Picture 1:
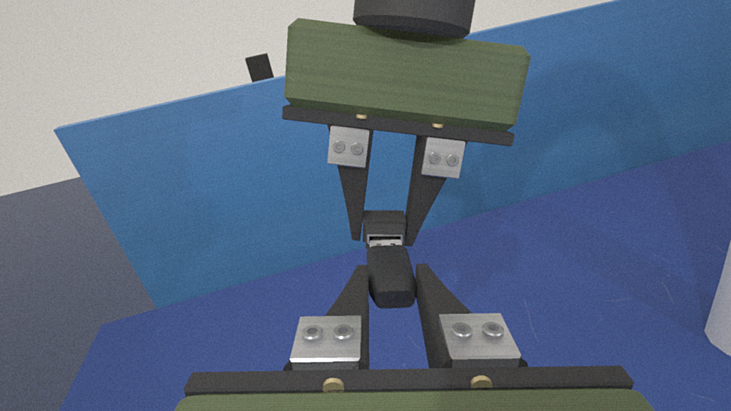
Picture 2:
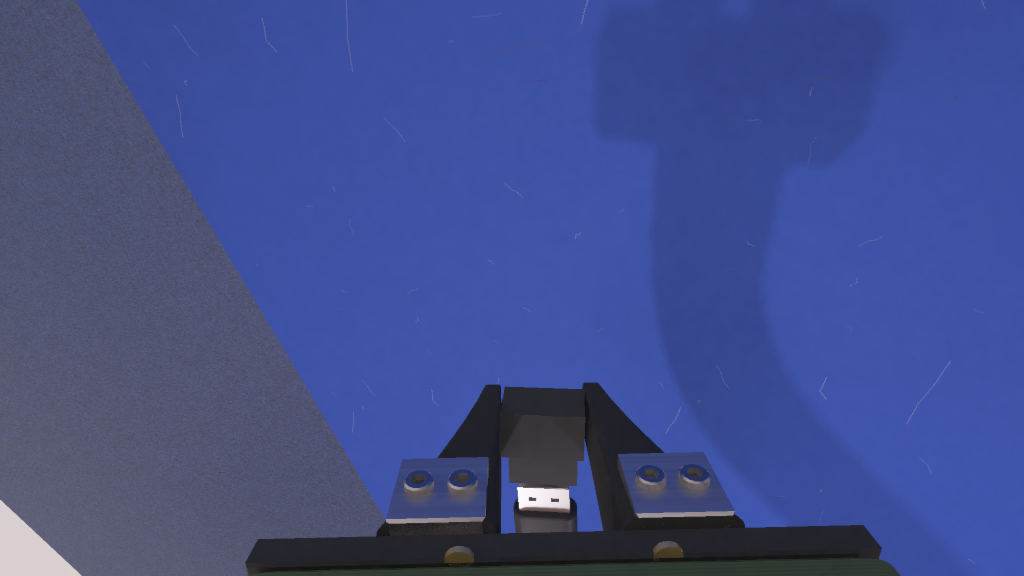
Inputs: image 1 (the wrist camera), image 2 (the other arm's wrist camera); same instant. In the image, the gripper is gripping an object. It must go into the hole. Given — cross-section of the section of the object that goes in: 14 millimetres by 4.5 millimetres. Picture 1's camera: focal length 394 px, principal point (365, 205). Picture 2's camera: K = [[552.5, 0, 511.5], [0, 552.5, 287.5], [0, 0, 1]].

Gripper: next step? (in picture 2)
Swing the object's rear end 2° left, pivoting on its tip. Then guide it straight in.
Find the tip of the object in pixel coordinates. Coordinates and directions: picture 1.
(385, 244)
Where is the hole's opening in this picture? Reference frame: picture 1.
(384, 241)
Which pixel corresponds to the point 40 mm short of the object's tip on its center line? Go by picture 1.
(394, 295)
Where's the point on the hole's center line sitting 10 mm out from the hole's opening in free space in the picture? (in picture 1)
(385, 251)
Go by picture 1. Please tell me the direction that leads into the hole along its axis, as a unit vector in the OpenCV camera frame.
[0.00, -0.37, 0.93]
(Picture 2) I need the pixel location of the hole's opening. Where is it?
(543, 472)
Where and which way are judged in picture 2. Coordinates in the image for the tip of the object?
(543, 481)
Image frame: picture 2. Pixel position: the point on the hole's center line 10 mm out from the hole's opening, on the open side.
(543, 499)
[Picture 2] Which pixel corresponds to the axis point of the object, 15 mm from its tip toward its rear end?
(545, 521)
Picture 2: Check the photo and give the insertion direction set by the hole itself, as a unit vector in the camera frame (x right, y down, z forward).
[-0.03, -0.90, -0.43]
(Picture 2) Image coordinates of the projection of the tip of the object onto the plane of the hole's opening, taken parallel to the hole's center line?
(543, 472)
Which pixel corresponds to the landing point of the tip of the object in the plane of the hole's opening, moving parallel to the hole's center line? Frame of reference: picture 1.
(384, 241)
